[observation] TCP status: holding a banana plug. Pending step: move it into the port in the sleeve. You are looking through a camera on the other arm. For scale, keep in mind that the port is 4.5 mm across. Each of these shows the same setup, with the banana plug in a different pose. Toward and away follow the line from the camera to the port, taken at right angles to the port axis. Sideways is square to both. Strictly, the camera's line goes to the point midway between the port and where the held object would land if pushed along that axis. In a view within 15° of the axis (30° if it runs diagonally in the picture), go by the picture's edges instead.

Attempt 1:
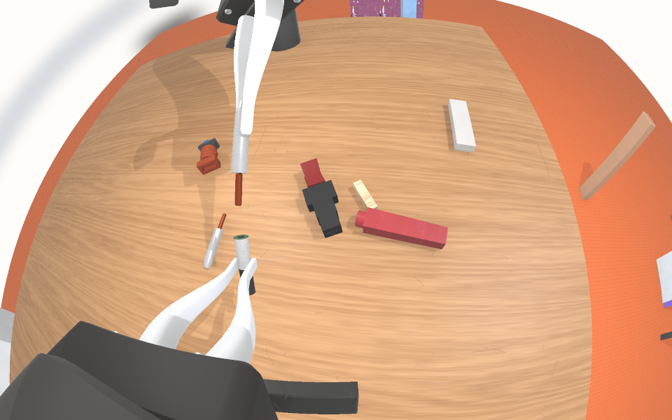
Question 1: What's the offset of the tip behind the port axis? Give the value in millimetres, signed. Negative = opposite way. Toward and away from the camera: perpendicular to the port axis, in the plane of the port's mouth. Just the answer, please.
-1.0

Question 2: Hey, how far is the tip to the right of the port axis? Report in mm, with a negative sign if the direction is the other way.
0.4

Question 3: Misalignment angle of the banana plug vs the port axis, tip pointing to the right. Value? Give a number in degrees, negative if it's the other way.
-6
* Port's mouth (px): (241, 237)
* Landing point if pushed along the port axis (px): (241, 237)

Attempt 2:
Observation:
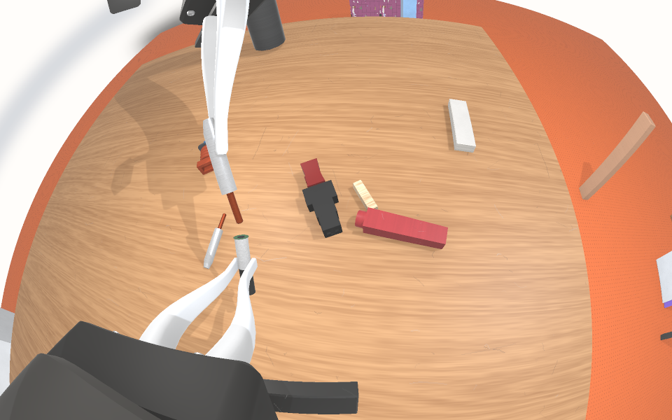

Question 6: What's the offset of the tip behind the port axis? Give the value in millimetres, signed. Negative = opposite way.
-4.3

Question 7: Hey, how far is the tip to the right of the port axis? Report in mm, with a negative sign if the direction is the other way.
0.5

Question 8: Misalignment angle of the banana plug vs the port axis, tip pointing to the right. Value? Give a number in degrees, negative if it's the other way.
14
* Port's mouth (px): (241, 237)
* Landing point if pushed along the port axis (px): (242, 239)

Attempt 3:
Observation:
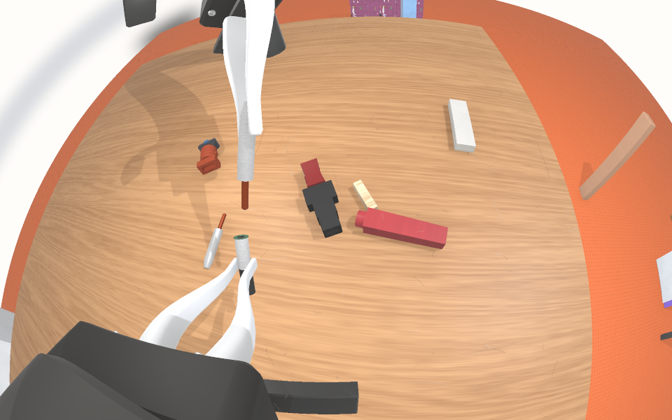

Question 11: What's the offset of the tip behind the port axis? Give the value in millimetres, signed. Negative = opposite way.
0.9

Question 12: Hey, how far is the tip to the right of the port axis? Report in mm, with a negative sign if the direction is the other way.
4.0

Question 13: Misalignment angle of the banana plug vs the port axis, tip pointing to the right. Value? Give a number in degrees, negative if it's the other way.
-5
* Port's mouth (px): (241, 237)
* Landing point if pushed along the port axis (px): (247, 235)

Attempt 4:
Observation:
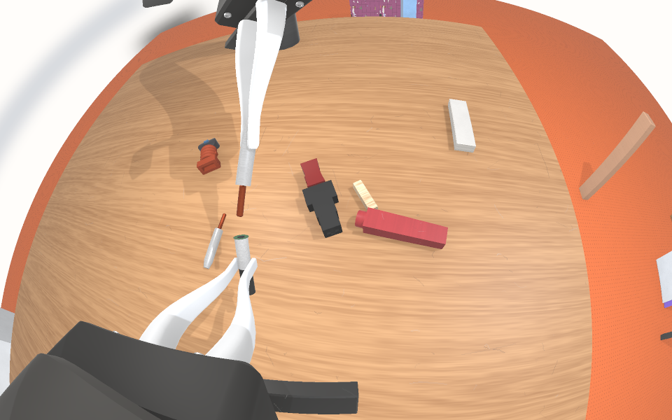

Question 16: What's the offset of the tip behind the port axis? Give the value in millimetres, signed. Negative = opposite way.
2.8

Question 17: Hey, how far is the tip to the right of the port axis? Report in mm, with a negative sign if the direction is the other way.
0.5

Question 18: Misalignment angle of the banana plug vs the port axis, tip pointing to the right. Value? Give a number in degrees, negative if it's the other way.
-11
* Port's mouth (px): (241, 237)
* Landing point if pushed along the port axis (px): (241, 235)

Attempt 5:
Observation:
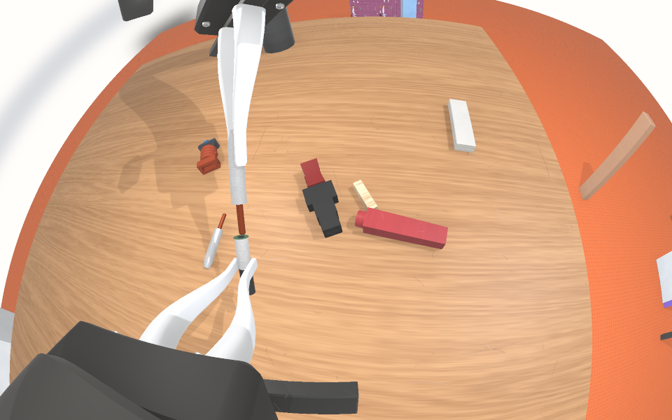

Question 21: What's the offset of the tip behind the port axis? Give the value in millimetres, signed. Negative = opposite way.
0.3

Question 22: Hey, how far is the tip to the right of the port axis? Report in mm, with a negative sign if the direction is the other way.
1.1

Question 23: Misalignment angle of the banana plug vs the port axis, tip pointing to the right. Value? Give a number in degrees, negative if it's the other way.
0
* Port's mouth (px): (241, 237)
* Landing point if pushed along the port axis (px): (242, 236)

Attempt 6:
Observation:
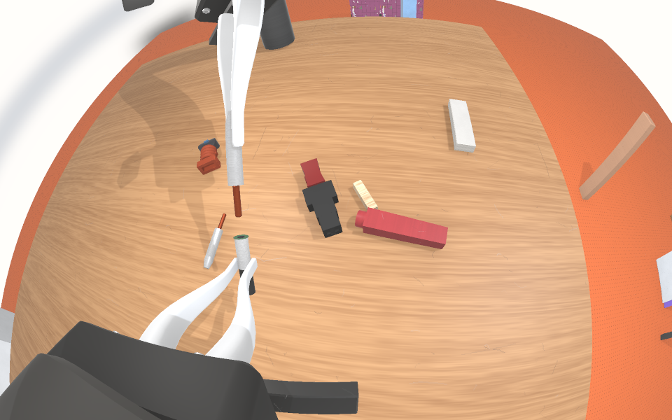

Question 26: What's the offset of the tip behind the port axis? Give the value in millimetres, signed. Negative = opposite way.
0.0

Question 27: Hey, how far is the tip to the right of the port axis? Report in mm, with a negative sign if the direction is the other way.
0.0

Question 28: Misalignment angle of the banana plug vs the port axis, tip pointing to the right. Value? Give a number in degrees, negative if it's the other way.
0
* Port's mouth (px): (241, 237)
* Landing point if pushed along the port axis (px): (241, 237)

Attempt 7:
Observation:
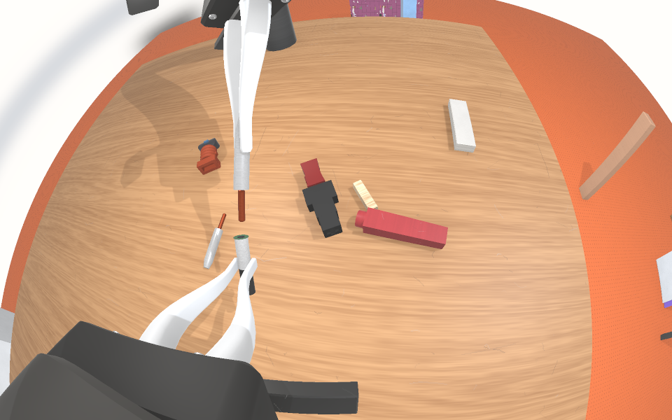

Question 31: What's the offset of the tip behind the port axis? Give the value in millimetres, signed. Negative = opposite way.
0.5

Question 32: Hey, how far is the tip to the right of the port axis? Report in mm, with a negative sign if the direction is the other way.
1.5

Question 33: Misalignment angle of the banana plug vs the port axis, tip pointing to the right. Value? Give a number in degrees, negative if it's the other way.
-4
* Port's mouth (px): (241, 237)
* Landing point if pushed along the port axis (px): (243, 236)

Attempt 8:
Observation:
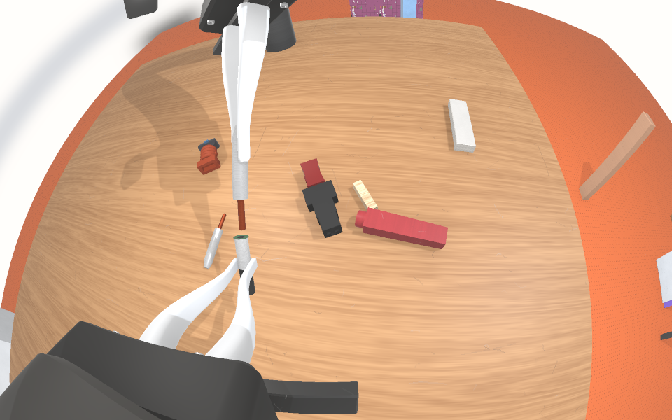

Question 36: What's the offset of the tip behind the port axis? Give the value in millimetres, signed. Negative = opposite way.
0.8

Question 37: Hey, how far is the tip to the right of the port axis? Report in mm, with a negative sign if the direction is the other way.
1.4

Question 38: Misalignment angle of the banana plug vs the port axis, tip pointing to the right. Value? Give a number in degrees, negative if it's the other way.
-2
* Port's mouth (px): (241, 237)
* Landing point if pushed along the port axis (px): (243, 236)
